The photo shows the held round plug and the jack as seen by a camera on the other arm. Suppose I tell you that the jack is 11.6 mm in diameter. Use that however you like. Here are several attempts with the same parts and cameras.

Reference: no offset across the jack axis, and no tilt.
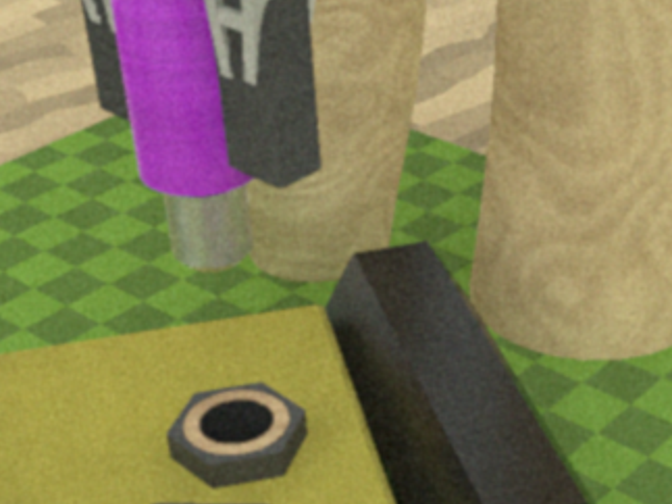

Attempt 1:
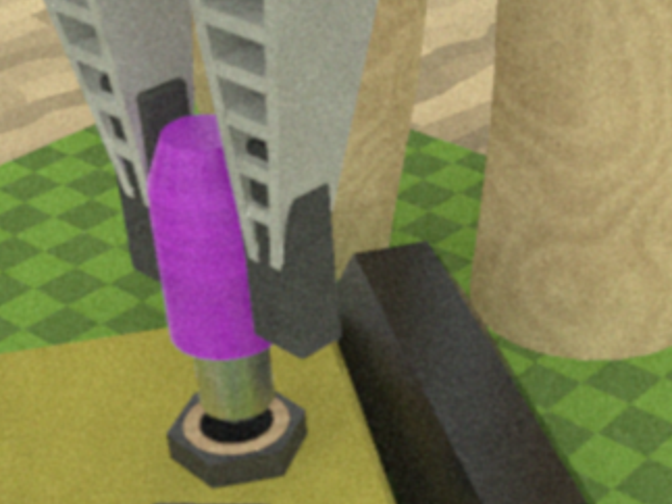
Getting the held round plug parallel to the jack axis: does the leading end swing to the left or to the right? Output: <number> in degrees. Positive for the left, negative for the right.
0

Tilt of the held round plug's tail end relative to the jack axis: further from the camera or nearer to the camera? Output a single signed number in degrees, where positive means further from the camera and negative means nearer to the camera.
0

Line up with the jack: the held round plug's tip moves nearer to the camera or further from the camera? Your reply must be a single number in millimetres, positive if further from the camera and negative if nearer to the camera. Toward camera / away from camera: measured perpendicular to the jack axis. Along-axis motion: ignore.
2
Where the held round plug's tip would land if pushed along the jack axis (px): (241, 427)

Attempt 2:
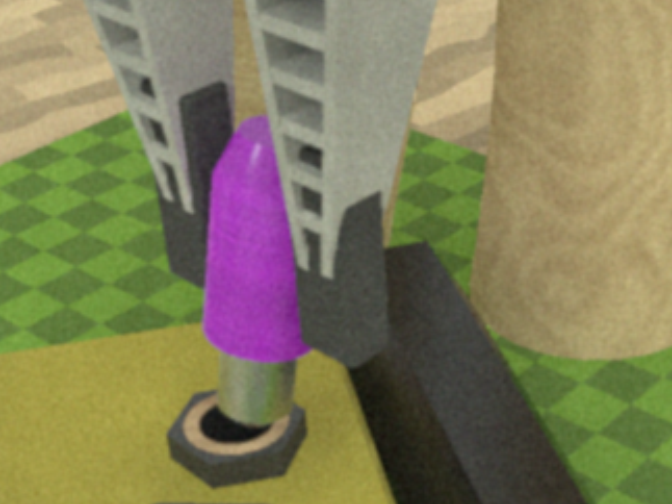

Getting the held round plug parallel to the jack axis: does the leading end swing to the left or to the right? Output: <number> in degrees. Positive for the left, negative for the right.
-10

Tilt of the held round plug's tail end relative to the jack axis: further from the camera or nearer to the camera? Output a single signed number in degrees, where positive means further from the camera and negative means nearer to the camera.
1

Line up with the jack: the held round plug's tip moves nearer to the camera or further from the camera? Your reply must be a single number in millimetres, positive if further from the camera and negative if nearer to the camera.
4
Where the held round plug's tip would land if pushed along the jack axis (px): (257, 435)

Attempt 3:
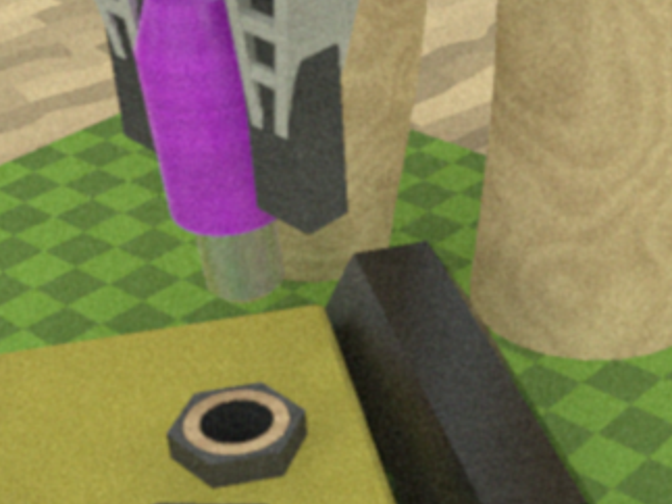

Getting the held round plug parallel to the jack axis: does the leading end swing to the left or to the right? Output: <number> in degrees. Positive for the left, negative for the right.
3

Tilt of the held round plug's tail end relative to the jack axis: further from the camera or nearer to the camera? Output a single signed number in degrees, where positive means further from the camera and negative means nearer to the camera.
-3
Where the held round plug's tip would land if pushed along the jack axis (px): (263, 418)

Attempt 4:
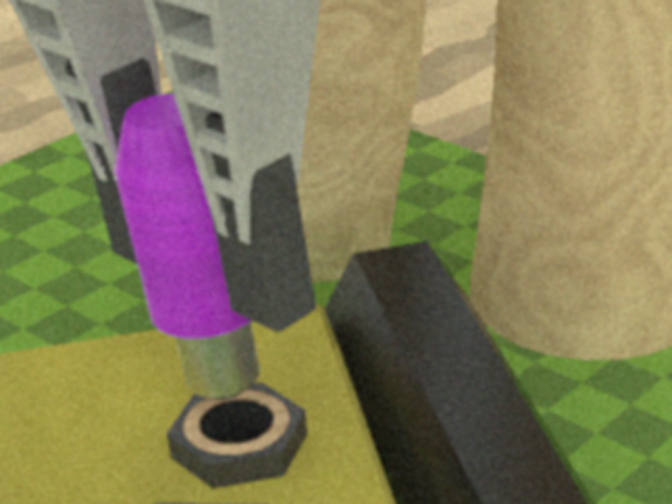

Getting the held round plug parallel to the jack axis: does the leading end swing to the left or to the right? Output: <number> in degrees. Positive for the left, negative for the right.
4

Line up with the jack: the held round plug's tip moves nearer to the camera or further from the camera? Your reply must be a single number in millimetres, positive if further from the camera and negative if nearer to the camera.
-1
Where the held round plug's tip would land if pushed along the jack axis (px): (229, 417)

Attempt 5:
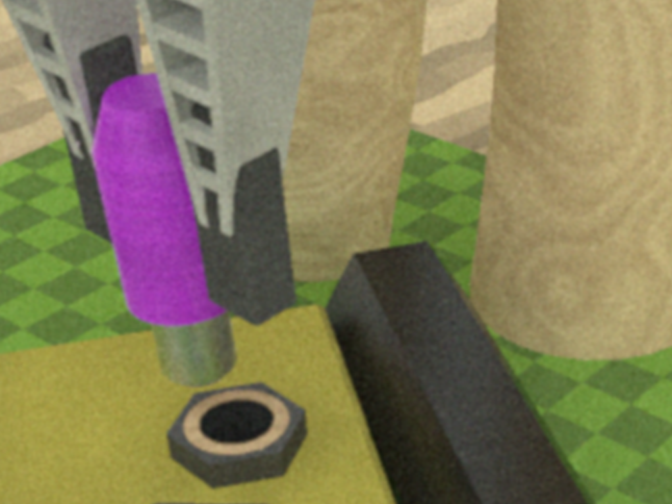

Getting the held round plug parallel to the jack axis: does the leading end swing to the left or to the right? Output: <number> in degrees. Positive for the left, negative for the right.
2

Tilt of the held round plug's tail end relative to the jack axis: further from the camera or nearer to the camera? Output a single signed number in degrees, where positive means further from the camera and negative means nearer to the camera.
-2

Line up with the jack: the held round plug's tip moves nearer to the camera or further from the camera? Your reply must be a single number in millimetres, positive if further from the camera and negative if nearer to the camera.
1
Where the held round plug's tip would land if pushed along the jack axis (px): (209, 427)

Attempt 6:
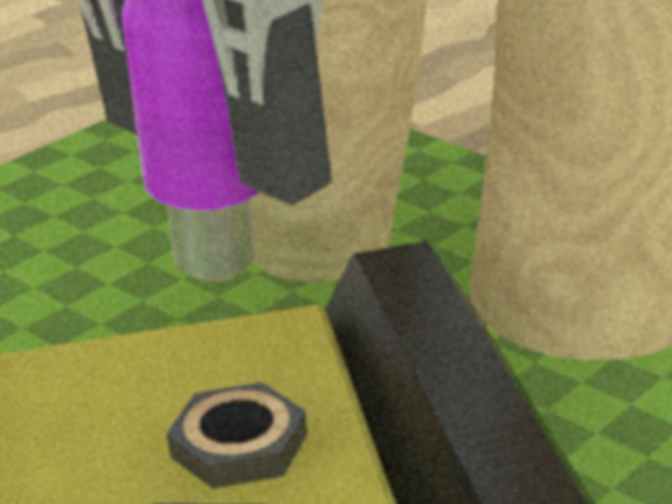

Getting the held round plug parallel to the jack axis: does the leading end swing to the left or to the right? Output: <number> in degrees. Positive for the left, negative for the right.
-2

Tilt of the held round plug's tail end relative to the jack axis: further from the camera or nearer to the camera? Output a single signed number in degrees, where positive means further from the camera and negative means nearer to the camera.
-3

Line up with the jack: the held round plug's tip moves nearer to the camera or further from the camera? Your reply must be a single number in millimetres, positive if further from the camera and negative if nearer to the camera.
0
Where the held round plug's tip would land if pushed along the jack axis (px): (236, 422)

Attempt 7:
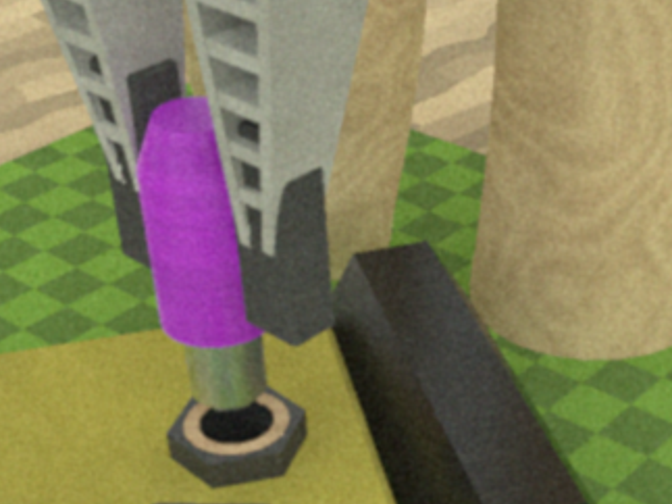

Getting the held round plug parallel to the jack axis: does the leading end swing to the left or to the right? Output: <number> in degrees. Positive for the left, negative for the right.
0

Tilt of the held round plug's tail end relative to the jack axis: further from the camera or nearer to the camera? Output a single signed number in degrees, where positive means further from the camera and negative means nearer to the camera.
0

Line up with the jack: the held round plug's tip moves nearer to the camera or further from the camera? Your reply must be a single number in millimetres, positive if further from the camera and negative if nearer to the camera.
3
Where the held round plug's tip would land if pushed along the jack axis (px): (236, 435)
